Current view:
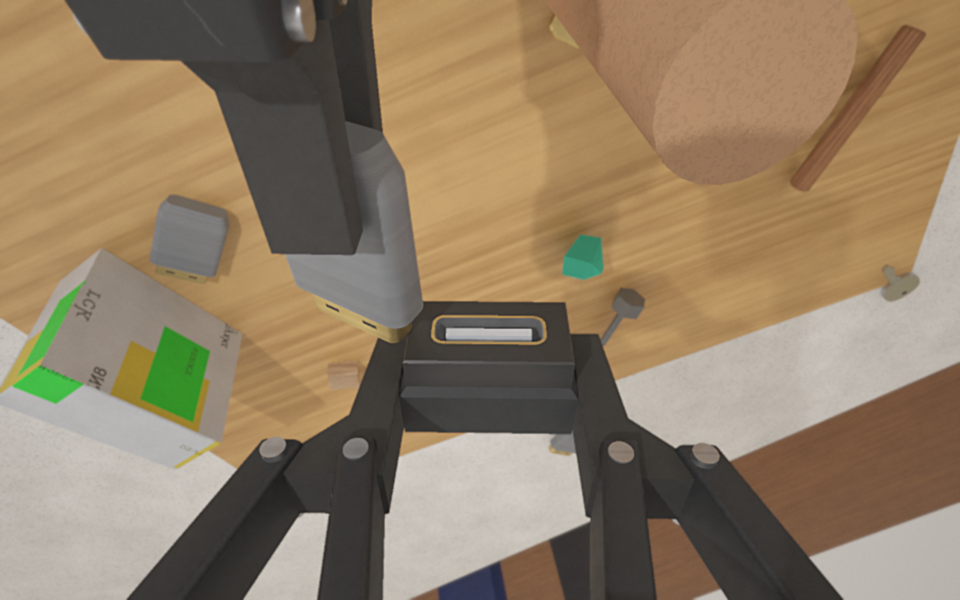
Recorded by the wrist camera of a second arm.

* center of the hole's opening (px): (488,329)
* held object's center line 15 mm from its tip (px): (350,263)
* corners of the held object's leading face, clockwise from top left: (313,308), (334,289), (415,324), (396,346)
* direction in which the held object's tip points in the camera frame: [0.02, 0.71, 0.70]
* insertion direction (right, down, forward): [0.00, 0.74, 0.67]
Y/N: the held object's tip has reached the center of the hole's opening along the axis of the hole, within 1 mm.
yes
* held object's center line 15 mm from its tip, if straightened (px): (352,261)
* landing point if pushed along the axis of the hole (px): (364,319)
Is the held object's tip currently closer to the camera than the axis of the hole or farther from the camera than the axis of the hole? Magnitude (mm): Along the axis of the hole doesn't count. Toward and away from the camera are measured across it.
farther, 7.2 mm
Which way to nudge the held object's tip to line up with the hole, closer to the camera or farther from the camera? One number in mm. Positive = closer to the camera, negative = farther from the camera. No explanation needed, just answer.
+7.2
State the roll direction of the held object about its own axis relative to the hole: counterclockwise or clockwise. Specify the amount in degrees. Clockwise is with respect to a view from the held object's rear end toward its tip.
clockwise, 29 degrees
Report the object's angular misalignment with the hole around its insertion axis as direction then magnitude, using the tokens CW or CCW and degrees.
CW 29
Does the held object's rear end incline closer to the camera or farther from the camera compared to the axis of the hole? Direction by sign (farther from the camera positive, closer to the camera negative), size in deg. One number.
-2
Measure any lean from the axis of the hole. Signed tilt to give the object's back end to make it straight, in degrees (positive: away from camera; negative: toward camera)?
+2°
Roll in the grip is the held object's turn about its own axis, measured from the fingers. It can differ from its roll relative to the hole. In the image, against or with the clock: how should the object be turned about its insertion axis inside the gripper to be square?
against the clock
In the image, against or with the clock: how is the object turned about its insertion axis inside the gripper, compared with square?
with the clock
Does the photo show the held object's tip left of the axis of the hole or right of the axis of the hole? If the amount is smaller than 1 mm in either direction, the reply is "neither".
left
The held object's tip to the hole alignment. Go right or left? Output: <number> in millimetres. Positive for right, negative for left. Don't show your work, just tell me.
+26.3
